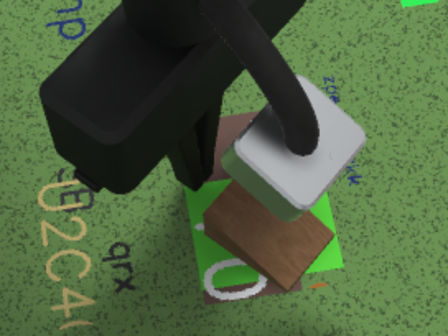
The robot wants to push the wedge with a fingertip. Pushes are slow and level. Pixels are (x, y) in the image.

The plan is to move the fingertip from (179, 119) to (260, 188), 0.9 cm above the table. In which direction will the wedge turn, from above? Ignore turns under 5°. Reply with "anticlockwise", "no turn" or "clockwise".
clockwise
